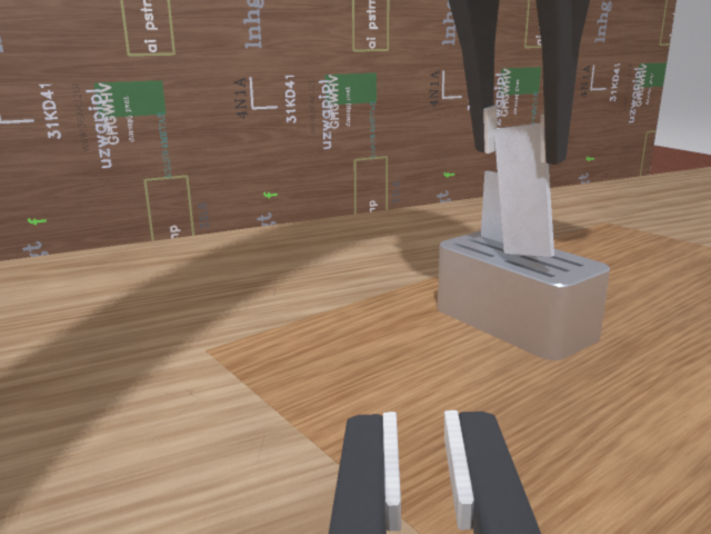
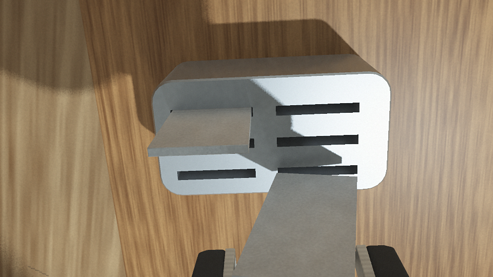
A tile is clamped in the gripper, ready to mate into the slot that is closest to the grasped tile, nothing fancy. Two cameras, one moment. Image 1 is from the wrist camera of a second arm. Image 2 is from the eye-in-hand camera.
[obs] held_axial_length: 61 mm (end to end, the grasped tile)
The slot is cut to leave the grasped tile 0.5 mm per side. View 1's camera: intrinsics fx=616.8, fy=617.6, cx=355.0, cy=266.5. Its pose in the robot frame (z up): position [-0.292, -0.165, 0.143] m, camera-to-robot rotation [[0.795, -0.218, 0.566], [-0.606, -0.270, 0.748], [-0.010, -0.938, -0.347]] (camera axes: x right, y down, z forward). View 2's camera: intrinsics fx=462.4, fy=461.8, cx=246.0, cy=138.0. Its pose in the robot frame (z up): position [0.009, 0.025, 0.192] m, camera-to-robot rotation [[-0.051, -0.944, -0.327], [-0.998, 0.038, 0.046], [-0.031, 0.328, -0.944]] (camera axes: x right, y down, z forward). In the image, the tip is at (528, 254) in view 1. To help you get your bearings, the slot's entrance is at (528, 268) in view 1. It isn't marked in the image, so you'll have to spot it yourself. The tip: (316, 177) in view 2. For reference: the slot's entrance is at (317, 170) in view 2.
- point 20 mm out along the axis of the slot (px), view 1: (532, 228)
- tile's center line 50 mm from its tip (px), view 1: (520, 149)
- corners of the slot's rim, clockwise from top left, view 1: (503, 261), (508, 259), (556, 275), (551, 277)
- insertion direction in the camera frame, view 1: [0.01, 0.94, 0.35]
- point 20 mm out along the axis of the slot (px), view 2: (324, 195)
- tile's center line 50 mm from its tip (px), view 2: (297, 259)
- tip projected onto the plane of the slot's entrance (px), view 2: (314, 170)
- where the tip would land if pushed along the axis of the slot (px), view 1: (527, 267)

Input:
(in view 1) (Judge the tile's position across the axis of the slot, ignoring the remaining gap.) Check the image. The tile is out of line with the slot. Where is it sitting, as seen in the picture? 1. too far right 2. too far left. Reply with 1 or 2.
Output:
2

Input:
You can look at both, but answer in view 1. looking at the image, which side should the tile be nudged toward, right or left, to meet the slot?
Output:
right

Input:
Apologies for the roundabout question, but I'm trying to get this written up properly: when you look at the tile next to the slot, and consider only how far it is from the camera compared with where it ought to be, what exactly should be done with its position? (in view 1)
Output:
Move it closer to the camera

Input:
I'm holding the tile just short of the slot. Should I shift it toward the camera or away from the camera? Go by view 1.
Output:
I should shift it toward the camera.

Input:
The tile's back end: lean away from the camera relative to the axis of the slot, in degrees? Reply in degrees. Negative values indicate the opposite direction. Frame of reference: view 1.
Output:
+7

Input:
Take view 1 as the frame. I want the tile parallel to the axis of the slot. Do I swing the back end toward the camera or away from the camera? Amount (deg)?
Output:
toward, 7 degrees

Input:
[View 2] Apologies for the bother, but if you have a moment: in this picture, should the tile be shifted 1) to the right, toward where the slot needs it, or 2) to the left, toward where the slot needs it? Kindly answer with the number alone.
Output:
1
